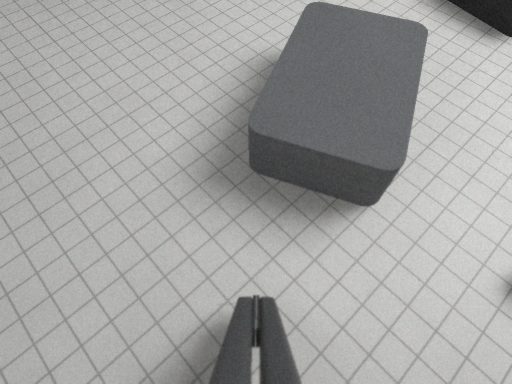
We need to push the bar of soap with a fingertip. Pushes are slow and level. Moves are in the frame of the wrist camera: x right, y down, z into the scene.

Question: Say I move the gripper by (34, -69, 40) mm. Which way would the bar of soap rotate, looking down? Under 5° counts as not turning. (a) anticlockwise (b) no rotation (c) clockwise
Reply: b

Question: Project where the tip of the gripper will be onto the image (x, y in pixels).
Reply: (329, 122)

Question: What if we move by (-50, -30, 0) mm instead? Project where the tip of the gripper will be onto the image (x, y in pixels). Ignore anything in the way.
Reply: (107, 214)

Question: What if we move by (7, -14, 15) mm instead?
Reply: (275, 254)

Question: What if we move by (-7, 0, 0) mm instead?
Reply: (234, 304)
